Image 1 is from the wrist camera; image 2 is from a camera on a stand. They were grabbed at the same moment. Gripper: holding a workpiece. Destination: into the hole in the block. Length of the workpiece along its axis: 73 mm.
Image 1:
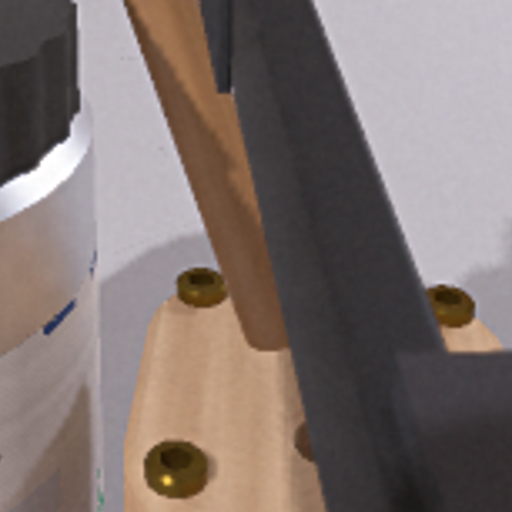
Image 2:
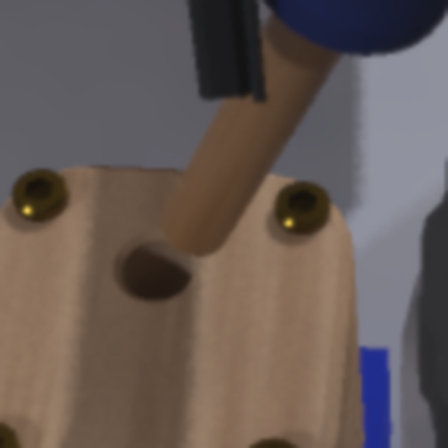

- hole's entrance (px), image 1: (332, 435)
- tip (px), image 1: (281, 335)
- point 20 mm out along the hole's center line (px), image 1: (336, 239)
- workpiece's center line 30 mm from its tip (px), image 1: (172, 33)
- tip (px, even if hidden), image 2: (194, 227)
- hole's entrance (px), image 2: (156, 266)
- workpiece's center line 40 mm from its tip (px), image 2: (315, 18)
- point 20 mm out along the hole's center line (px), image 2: (132, 147)
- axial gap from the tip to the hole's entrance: 9.1 mm
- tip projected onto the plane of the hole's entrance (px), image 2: (203, 278)
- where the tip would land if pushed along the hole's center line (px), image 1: (280, 422)

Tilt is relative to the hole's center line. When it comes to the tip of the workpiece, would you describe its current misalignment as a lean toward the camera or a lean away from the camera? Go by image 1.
Toward

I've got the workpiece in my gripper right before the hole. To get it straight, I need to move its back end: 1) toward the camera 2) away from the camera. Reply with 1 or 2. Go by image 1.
1

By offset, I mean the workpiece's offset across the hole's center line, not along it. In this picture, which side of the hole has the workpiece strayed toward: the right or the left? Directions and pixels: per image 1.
It has strayed toward the left.

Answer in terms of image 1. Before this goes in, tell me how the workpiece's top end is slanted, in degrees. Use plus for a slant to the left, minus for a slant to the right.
+20°

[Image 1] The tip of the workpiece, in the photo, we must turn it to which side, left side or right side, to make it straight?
left

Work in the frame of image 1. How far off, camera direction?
1.1 mm too far from the camera.

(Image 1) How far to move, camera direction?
1.1 mm toward the camera.

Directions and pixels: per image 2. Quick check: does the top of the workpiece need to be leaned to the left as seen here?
Yes.

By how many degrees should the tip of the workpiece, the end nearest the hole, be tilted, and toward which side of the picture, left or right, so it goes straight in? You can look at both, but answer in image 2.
17° to the right

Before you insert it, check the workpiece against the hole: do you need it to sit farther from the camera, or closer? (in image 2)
Farther

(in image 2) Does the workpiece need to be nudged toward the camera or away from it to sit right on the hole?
Away from it
